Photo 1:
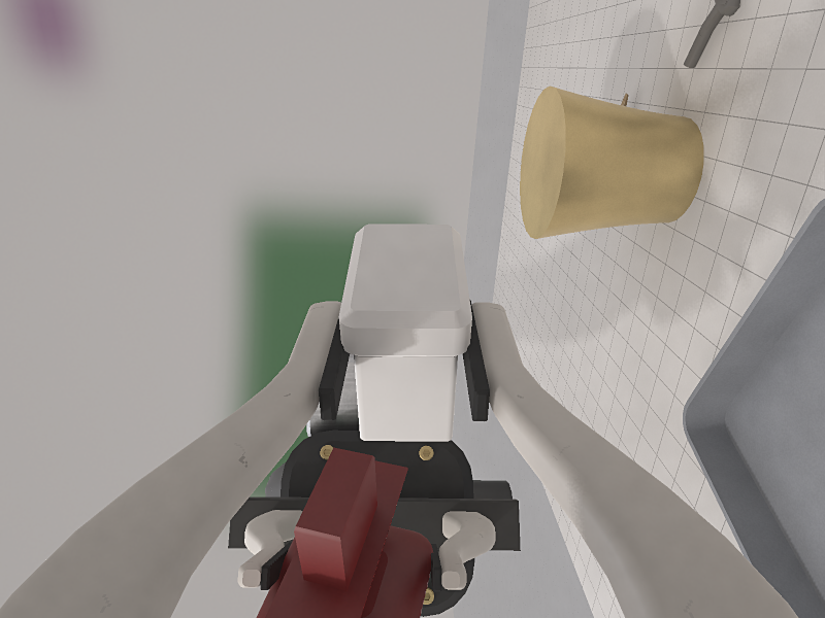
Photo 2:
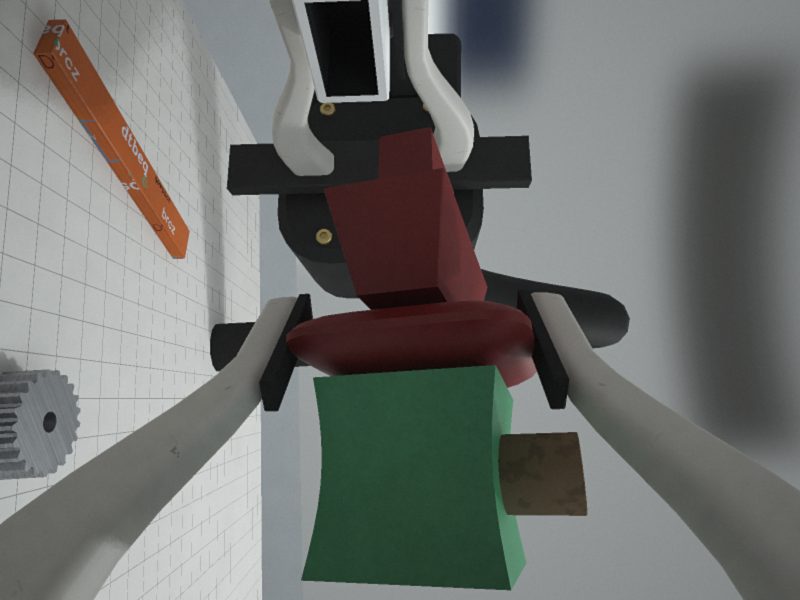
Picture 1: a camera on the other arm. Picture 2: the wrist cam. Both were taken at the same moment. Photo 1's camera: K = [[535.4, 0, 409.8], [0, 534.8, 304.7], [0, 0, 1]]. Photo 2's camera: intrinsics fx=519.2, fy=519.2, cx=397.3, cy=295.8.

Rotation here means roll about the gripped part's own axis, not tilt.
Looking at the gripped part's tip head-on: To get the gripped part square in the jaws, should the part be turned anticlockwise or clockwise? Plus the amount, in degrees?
anticlockwise, 13.9°
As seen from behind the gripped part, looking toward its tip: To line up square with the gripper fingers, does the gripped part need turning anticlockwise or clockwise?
clockwise
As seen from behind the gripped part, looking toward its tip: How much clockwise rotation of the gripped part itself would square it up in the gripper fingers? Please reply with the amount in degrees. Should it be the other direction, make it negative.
13.9
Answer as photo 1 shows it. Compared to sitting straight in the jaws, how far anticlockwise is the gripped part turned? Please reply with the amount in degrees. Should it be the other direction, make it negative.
-13.9
